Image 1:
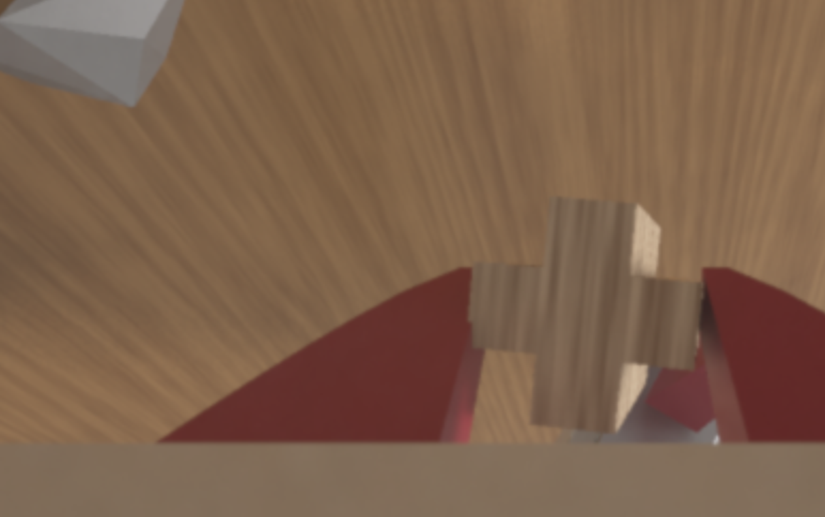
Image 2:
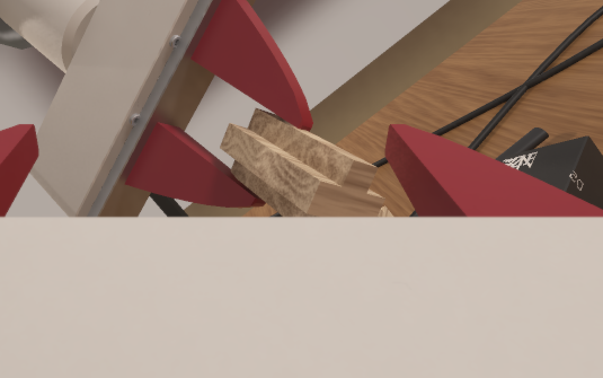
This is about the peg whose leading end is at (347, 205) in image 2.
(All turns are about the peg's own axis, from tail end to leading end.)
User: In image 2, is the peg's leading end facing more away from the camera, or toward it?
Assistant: Toward

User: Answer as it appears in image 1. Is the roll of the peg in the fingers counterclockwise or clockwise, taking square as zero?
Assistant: Clockwise

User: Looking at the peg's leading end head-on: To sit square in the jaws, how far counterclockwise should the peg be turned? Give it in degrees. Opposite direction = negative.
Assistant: -5
